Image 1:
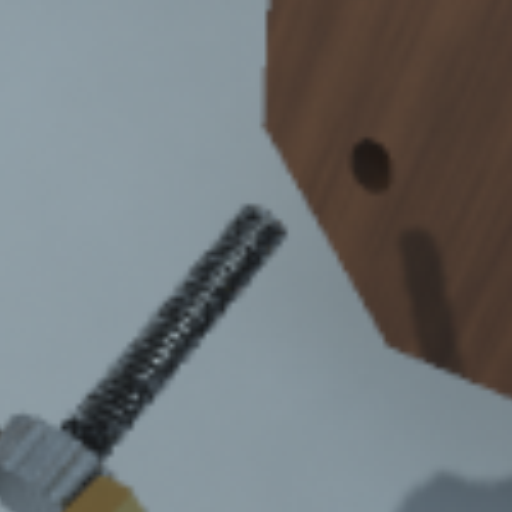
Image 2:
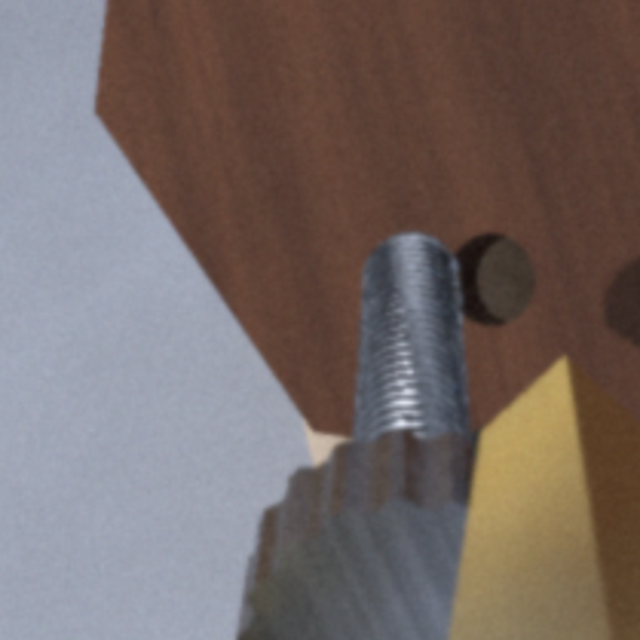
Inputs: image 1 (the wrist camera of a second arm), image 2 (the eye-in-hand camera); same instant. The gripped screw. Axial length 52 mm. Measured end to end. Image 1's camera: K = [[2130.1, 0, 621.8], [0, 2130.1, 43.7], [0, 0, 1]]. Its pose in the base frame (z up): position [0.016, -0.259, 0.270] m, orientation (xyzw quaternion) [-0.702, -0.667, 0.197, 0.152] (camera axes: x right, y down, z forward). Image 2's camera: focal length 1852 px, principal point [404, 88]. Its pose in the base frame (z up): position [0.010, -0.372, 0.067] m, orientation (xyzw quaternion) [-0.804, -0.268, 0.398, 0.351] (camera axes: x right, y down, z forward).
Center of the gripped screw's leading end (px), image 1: [265, 221]
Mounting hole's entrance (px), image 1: [371, 166]
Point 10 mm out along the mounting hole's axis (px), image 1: [327, 181]
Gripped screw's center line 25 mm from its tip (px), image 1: [159, 350]
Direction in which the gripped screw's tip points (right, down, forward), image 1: [0.50, -0.68, 0.54]
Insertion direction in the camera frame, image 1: [0.58, -0.19, 0.79]
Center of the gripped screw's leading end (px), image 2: [411, 275]
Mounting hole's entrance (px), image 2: [491, 279]
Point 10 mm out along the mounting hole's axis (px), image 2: [451, 279]
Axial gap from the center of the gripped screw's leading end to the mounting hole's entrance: 25.6 mm
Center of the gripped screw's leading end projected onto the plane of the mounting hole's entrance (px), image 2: [519, 275]
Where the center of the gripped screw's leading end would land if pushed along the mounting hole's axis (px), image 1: [382, 179]
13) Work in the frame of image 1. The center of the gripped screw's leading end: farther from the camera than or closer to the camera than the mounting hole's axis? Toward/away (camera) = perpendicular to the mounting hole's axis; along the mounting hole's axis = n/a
Closer
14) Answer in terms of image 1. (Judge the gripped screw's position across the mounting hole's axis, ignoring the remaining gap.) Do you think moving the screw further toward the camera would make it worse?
Yes
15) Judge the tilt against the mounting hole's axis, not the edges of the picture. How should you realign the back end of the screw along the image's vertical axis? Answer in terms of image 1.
Tilt it up
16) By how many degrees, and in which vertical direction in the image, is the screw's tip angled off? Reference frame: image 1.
28.8° up
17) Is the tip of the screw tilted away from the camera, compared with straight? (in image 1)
No
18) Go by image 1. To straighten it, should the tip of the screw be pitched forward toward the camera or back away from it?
The tip should be pitched back away from the camera.
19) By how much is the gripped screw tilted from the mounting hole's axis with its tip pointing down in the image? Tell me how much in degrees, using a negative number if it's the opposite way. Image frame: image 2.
-23.1
